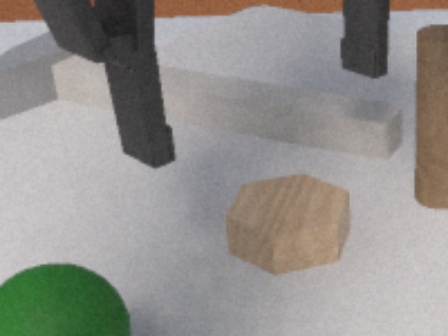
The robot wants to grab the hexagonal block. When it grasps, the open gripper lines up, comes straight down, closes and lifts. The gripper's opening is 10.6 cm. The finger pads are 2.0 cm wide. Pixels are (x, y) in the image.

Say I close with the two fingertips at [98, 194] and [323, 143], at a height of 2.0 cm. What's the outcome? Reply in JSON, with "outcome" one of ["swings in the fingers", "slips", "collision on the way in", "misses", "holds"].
{"outcome": "misses"}
